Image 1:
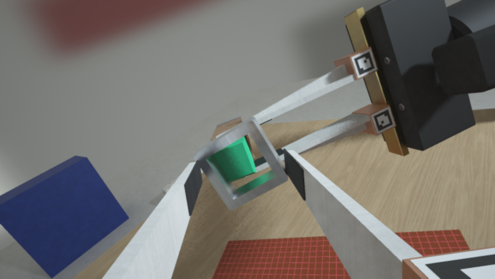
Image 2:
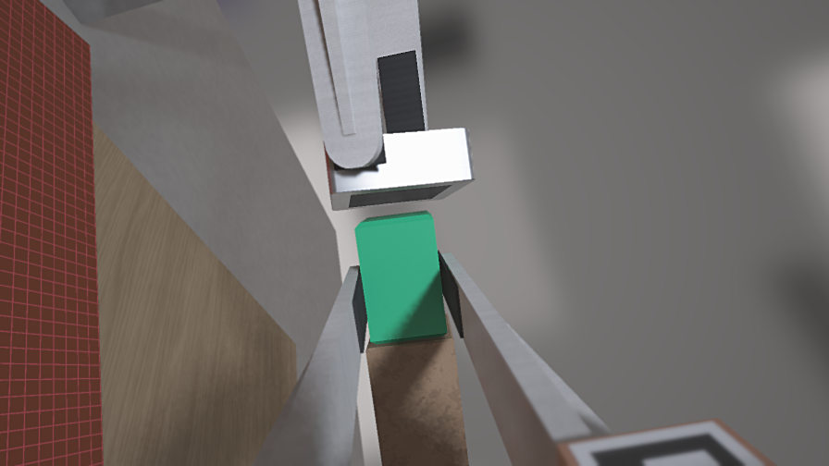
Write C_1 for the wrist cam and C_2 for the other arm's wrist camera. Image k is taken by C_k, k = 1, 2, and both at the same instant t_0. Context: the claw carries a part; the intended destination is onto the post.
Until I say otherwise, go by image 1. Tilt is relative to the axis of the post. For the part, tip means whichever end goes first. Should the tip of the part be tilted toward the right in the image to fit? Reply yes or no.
no

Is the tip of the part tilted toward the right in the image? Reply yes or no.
yes

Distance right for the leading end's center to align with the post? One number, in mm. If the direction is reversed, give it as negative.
-6.6

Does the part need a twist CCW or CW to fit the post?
It needs an 11° twist CW.

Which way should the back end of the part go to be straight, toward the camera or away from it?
Toward the camera, by 3°.

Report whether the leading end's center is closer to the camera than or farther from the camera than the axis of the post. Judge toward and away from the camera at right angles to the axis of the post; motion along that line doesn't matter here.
closer

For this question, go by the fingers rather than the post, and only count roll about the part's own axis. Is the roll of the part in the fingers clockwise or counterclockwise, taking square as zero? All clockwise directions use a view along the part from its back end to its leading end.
counterclockwise
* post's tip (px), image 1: (232, 163)
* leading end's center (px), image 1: (243, 159)
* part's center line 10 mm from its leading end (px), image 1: (241, 165)
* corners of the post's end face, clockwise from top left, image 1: (211, 154), (242, 142), (253, 172), (223, 183)
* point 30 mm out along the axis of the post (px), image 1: (232, 179)
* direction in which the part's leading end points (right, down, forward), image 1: [0.08, -0.24, 0.97]
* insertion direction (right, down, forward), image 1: [-0.06, -0.19, 0.98]
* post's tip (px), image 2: (395, 216)
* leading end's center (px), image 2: (396, 197)
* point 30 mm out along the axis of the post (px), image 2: (383, 123)
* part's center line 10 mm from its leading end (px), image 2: (392, 165)
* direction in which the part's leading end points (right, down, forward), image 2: [0.13, 0.99, -0.04]
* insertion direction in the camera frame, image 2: [0.12, 0.99, 0.11]
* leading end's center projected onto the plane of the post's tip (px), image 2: (398, 217)
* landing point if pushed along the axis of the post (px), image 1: (242, 156)
